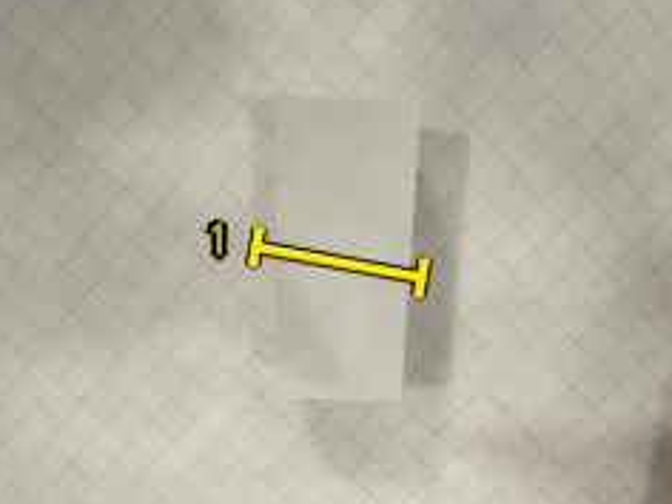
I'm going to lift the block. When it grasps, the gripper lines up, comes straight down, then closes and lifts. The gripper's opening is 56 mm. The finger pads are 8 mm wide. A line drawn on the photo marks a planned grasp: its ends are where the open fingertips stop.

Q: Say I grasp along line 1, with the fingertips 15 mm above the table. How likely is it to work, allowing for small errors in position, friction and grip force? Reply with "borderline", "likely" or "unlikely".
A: likely
